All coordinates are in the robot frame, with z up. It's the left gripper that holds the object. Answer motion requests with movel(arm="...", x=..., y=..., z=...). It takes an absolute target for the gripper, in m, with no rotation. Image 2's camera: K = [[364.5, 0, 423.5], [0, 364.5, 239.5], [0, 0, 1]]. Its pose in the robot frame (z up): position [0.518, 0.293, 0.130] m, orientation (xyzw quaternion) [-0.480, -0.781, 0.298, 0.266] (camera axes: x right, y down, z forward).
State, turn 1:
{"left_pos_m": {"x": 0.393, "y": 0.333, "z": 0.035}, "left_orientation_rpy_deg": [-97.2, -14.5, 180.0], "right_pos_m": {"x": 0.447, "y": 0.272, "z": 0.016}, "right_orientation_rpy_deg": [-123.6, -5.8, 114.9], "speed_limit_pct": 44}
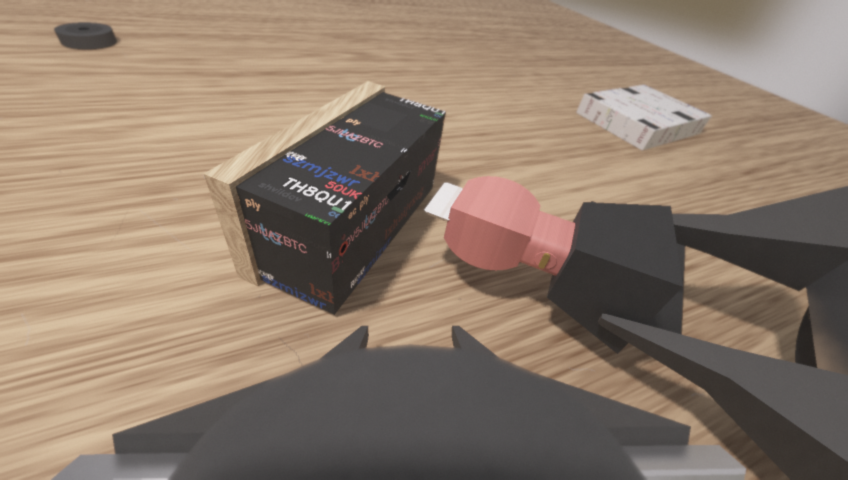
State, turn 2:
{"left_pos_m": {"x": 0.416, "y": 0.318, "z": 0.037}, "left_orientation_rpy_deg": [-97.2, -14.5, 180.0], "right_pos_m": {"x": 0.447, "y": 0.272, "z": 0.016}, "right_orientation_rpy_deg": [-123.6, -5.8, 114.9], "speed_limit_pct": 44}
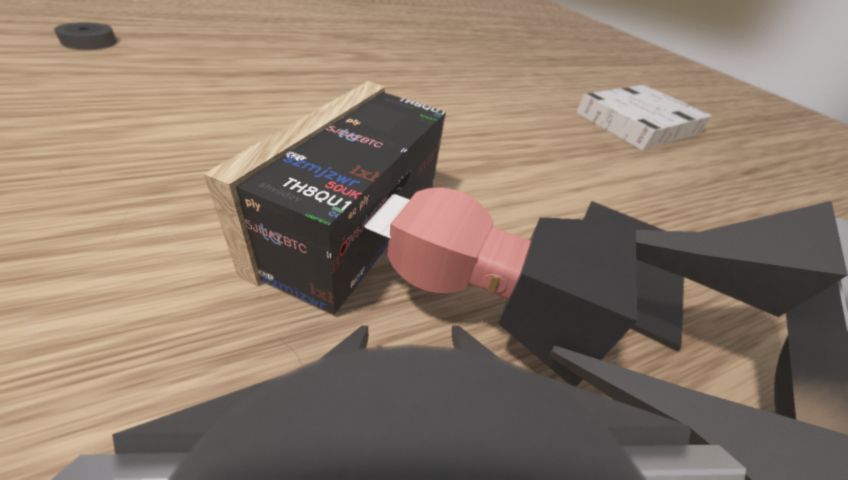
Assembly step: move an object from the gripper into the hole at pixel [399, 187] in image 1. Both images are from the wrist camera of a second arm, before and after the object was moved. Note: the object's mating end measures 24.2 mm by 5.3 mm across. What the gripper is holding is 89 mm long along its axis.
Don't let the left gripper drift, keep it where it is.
movel(arm="left", x=0.416, y=0.318, z=0.037)
